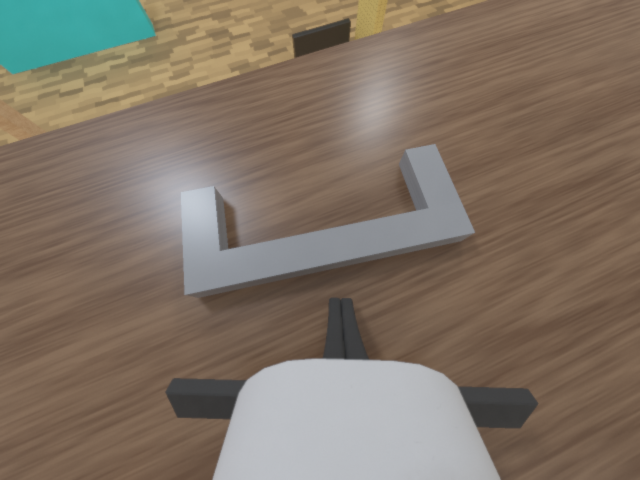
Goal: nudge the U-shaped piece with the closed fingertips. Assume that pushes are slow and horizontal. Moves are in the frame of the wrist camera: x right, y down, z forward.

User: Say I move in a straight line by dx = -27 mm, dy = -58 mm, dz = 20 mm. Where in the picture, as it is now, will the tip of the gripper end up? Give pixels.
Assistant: (296, 205)

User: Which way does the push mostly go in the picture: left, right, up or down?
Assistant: up

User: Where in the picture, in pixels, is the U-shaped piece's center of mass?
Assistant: (326, 232)

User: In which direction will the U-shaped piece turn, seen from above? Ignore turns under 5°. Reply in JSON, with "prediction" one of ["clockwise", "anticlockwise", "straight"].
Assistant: {"prediction": "clockwise"}
